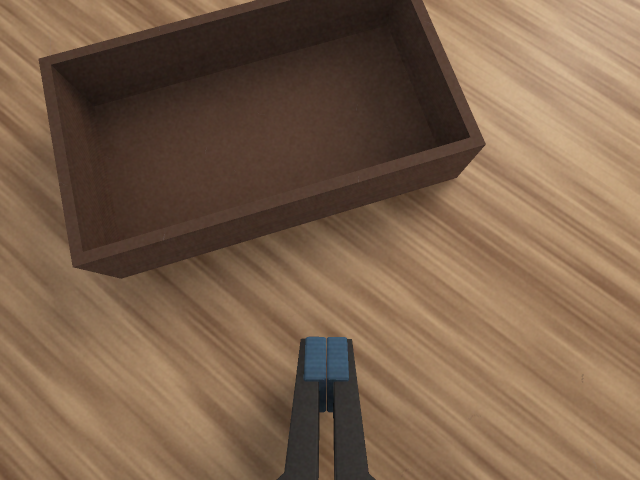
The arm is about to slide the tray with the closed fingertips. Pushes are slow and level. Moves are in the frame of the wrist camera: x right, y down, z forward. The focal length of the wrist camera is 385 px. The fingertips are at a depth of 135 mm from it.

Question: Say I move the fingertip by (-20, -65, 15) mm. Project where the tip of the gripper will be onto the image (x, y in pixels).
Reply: (275, 175)

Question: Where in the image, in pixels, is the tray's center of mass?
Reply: (262, 128)

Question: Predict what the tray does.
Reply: It slides along with almost no turn.
